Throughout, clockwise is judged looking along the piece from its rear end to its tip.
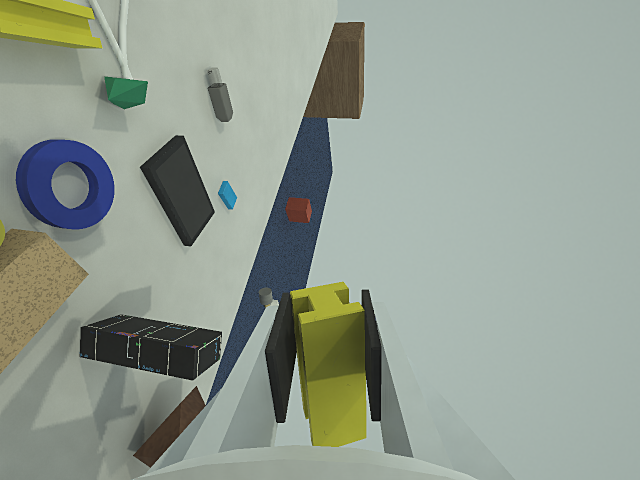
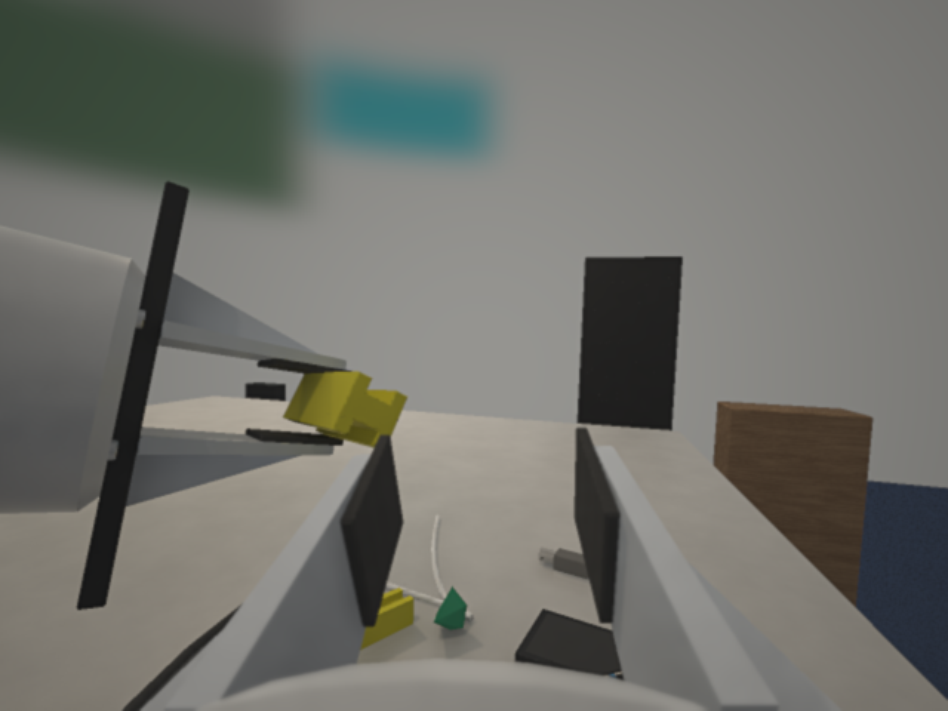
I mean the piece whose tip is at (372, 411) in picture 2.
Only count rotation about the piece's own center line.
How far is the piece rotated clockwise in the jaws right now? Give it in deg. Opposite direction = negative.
-17
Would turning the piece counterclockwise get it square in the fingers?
No
